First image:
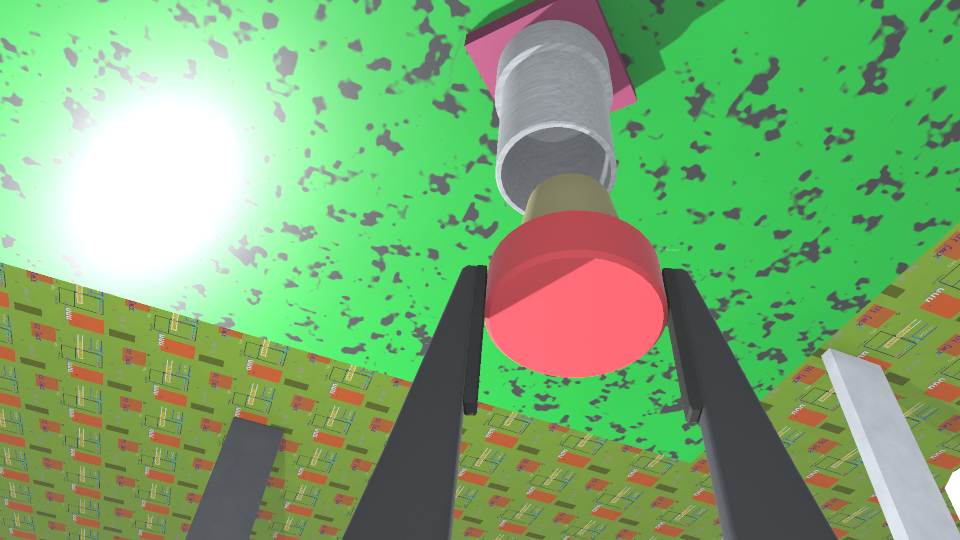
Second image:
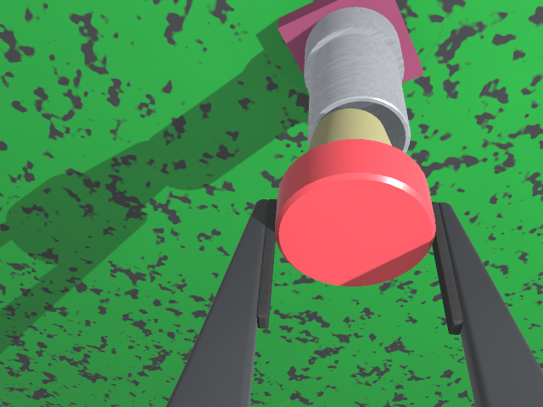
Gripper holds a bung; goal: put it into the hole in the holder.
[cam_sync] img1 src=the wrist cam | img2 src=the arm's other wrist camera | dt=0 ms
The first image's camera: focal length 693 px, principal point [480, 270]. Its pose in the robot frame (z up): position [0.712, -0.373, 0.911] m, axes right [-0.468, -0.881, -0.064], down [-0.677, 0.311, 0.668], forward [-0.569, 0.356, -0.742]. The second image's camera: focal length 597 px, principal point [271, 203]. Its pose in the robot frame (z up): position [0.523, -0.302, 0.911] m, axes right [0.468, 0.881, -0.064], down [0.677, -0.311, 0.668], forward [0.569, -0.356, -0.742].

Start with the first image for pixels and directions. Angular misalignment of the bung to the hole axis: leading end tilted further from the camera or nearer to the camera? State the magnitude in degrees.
0°
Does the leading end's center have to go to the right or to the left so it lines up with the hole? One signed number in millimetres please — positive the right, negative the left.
-3
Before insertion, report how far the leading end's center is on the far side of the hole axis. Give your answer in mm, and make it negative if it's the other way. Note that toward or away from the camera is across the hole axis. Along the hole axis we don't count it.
5
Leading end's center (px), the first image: [569, 208]
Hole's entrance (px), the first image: [555, 175]
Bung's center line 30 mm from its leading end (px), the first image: [573, 293]
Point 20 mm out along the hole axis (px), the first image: [557, 225]
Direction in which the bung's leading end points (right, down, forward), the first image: [0.06, -0.67, 0.74]
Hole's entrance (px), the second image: [358, 140]
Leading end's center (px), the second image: [348, 139]
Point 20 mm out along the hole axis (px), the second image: [362, 184]
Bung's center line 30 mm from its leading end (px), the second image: [352, 212]
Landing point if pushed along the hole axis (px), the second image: [348, 126]
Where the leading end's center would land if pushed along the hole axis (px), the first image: [568, 192]
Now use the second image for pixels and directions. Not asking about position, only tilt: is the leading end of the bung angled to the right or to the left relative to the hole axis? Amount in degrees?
0°
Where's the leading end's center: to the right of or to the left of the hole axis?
Left
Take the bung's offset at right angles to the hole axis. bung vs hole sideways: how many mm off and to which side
3 mm, left
